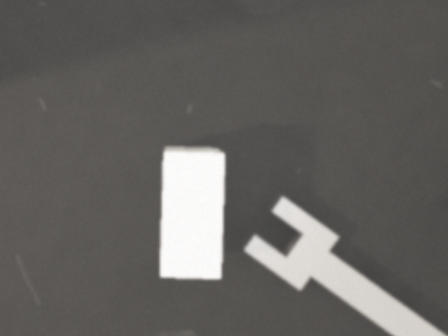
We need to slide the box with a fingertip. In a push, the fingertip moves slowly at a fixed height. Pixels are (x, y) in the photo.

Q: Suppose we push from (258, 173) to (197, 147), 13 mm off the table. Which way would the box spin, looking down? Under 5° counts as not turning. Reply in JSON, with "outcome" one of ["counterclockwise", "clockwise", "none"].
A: {"outcome": "counterclockwise"}
